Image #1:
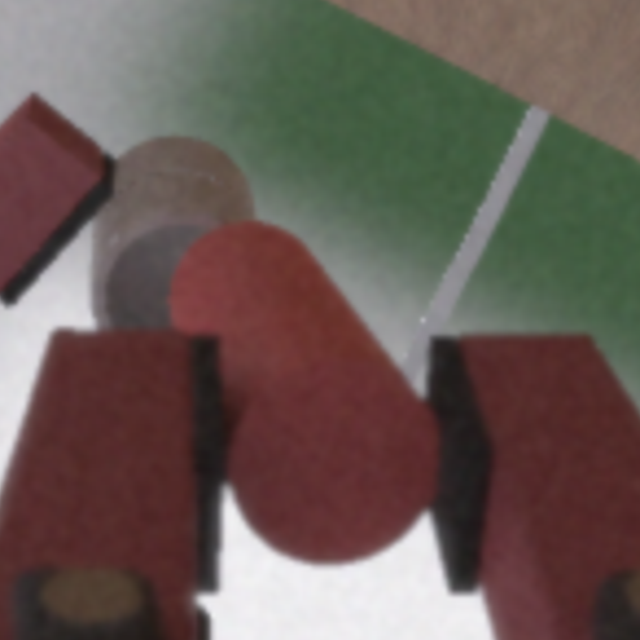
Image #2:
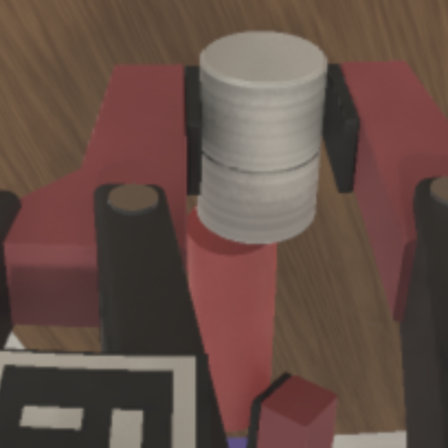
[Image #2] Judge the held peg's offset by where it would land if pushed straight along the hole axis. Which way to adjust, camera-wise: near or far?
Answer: Near.
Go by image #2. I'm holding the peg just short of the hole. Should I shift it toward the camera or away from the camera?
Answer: I should shift it toward the camera.
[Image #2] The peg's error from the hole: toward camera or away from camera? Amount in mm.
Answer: Away from camera, 4.9 mm.
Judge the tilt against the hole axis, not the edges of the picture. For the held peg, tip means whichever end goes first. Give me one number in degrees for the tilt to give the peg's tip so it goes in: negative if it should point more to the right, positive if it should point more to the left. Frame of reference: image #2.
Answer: -2°
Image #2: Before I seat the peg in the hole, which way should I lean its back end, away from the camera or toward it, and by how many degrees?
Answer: Toward the camera, by 8 degrees.
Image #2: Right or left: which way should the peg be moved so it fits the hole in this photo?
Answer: right
